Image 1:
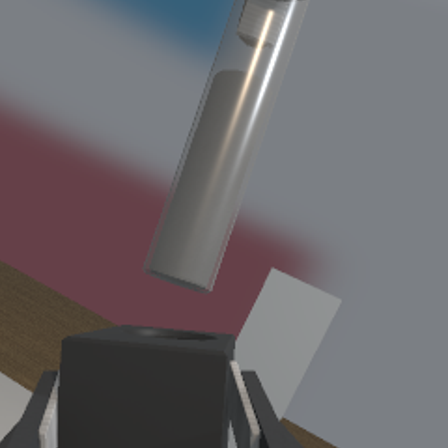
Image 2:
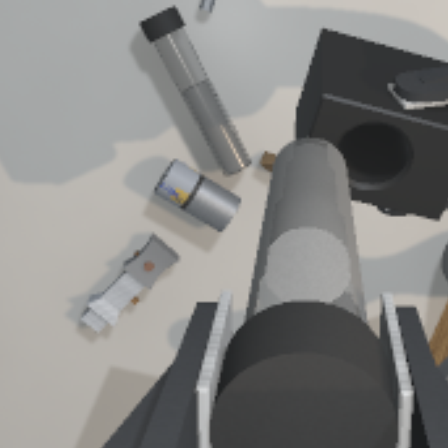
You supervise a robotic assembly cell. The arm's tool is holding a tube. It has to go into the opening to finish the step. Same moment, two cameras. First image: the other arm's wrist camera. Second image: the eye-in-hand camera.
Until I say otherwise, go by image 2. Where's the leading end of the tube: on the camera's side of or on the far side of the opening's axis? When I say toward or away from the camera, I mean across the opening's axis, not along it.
camera's side
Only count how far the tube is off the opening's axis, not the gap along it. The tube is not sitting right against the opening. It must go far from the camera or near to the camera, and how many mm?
Far from the camera, by 4.3 mm.
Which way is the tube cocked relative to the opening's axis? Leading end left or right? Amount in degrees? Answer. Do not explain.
left, 1 degree
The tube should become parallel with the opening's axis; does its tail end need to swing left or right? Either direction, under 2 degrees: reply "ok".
ok
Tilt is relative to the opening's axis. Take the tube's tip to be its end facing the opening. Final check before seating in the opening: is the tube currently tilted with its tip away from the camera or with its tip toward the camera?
It is tilted with its tip 15° away from the camera.
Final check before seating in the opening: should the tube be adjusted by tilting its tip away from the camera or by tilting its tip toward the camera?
It should be adjusted by tilting its tip 15° toward the camera.
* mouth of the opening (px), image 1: [169, 334]
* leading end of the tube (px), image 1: [175, 283]
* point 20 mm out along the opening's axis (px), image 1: [175, 253]
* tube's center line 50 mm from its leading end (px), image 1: [231, 119]
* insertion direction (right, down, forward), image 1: [-0.07, 1.00, -0.02]
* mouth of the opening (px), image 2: [372, 156]
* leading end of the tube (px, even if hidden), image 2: [309, 171]
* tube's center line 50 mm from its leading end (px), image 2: [307, 246]
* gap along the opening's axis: 13.0 mm
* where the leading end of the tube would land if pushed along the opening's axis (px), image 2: [310, 147]
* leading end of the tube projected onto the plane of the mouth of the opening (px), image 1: [172, 329]
